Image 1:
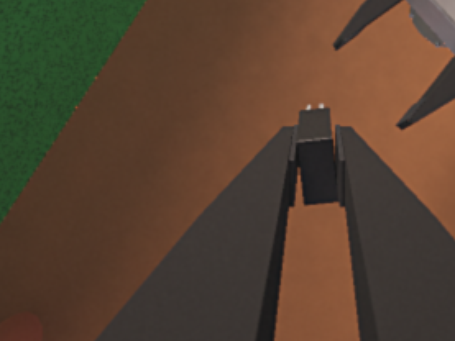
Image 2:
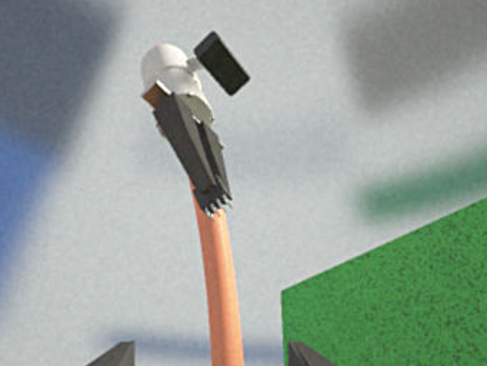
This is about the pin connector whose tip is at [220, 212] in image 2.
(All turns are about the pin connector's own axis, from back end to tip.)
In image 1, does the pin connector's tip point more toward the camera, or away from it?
away
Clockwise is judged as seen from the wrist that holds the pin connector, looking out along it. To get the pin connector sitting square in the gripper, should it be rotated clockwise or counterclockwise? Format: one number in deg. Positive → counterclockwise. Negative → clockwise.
-6.2
